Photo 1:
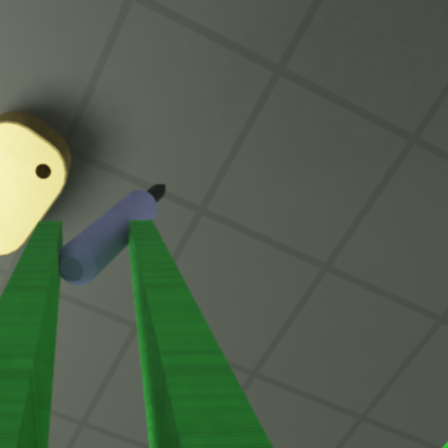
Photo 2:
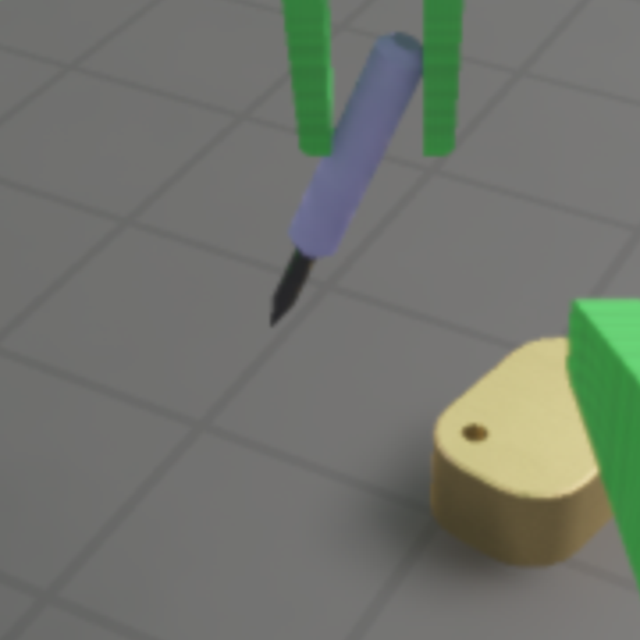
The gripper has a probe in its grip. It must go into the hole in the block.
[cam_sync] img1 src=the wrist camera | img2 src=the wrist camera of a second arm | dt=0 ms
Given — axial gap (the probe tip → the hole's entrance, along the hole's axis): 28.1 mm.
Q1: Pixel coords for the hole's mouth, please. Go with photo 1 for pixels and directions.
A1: (43, 171)

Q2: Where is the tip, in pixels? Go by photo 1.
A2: (164, 185)

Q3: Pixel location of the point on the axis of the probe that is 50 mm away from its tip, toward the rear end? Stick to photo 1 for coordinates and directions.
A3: (99, 244)

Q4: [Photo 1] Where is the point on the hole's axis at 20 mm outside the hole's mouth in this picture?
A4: (35, 189)

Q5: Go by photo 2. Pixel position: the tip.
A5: (271, 325)

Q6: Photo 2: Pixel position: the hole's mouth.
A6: (475, 433)

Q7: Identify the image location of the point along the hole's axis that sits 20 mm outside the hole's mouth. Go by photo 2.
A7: (481, 354)

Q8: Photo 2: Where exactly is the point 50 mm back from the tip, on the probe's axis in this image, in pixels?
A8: (373, 113)

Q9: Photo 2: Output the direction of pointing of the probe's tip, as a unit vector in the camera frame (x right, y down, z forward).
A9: [-0.35, 0.68, 0.65]

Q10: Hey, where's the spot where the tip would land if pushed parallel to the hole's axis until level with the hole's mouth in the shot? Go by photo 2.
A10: (274, 437)

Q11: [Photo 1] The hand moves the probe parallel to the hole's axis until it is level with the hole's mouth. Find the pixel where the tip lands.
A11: (158, 160)

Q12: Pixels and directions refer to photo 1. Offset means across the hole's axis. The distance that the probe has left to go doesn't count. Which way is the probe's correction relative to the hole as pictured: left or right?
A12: Left

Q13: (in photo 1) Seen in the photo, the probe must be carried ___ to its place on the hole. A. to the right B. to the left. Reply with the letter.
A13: B

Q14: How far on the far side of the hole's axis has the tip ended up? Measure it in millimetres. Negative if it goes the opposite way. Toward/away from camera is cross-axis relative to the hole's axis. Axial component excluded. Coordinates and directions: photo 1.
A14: -8.2

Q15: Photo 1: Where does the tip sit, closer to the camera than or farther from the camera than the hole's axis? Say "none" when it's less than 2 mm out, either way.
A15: closer

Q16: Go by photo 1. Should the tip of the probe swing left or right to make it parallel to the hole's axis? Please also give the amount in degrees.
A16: left, 21°

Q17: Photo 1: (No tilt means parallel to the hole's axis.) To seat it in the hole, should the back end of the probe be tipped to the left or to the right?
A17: right

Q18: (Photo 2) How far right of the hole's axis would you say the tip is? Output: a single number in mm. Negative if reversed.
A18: -39.7

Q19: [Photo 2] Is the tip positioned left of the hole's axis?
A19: yes
